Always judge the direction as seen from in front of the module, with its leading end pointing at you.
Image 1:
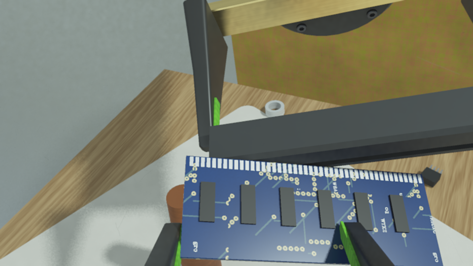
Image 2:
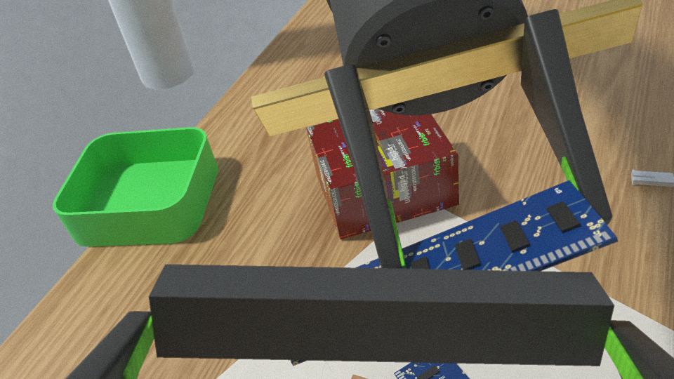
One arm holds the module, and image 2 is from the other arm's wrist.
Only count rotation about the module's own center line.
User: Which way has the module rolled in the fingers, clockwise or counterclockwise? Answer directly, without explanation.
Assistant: counterclockwise
